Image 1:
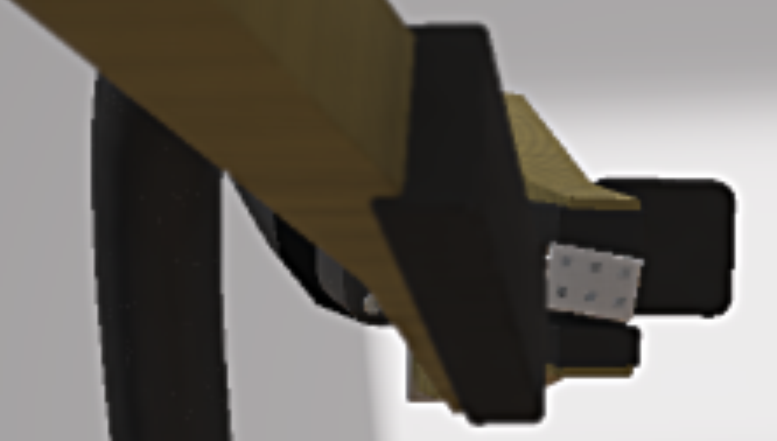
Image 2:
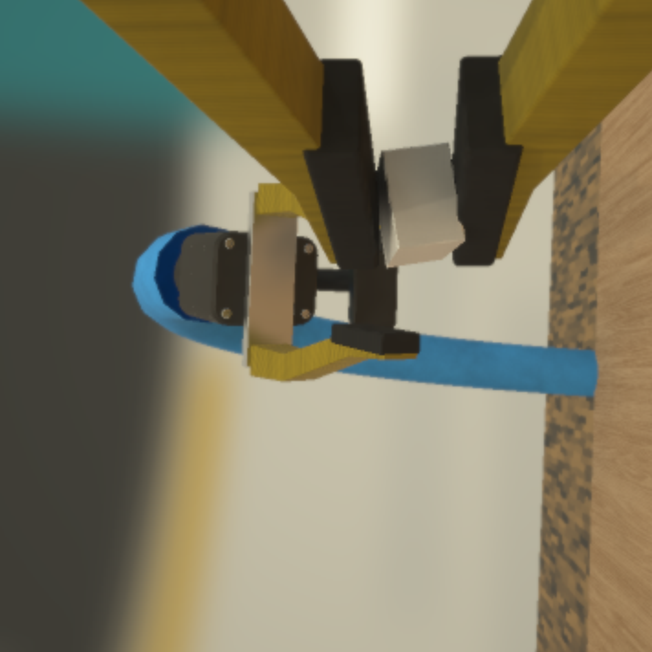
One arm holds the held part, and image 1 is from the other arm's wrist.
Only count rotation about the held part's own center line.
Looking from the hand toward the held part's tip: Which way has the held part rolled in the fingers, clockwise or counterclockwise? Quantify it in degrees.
8° counterclockwise
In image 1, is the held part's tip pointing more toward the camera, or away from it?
Toward
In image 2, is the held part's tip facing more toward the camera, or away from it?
Away
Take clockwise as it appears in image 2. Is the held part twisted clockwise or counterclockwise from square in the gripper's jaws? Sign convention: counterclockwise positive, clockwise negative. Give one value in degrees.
8
